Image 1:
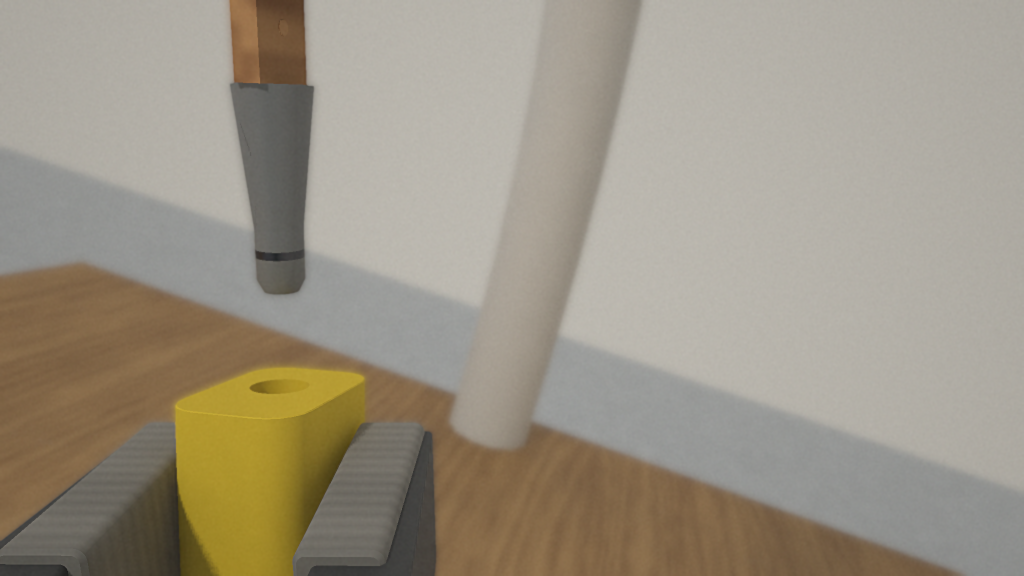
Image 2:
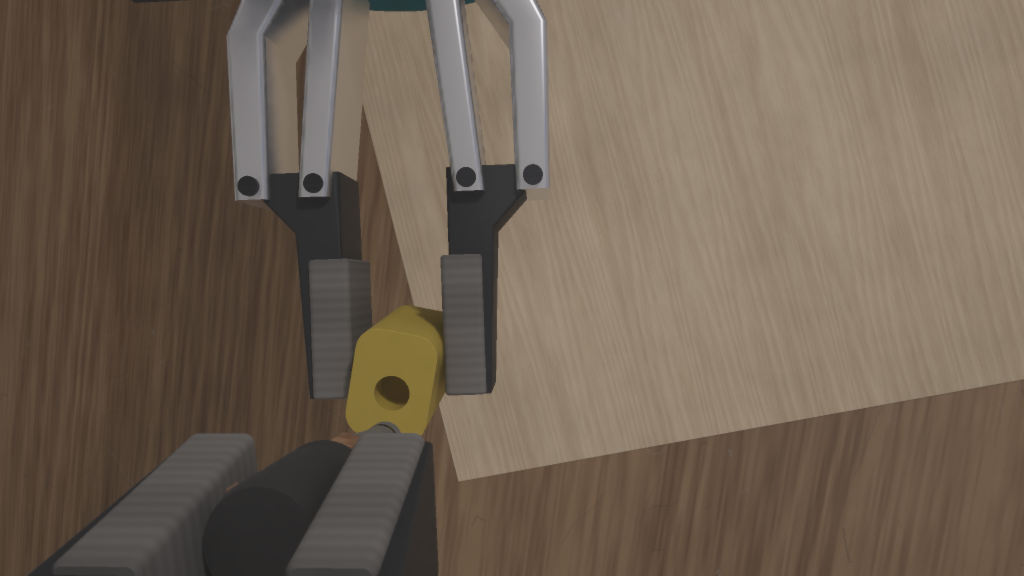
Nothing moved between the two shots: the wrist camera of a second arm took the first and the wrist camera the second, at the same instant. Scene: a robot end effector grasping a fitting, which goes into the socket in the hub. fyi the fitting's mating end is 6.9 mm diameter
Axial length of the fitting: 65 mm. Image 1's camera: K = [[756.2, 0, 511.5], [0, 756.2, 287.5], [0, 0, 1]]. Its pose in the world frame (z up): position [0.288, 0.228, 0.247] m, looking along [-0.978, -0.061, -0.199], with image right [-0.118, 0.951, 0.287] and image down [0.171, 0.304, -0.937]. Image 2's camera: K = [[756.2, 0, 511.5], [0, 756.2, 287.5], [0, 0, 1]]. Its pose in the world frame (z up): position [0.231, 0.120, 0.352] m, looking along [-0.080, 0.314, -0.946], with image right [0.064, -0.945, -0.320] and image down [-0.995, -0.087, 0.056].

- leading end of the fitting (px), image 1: (281, 290)
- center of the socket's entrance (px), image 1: (279, 386)
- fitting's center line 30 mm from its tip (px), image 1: (272, 72)
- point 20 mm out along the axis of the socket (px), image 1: (277, 240)
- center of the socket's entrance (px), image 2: (391, 393)
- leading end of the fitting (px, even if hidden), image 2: (387, 436)
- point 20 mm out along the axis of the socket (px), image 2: (370, 420)
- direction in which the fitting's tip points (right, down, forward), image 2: [0.07, 0.00, 1.00]
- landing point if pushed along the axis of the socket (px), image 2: (399, 418)
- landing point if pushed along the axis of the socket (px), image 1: (283, 375)
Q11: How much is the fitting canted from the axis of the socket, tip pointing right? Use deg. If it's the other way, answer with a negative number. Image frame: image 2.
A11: +1
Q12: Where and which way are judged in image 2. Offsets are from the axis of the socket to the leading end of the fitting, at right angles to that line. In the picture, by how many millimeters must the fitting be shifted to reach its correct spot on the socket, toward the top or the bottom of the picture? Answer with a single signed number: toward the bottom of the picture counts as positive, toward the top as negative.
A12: -6 mm
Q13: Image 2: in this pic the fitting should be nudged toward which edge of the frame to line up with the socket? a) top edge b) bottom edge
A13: a
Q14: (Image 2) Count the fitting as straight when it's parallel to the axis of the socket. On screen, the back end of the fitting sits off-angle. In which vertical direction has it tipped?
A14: Up
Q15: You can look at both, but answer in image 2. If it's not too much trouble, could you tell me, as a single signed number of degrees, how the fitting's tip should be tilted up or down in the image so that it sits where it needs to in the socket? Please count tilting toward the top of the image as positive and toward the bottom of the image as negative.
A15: +7°
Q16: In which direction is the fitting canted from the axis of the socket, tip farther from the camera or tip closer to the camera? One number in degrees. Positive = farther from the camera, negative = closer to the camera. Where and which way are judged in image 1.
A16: +7
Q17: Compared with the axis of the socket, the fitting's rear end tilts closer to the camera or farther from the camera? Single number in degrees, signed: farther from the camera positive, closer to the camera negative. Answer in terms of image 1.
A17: -7
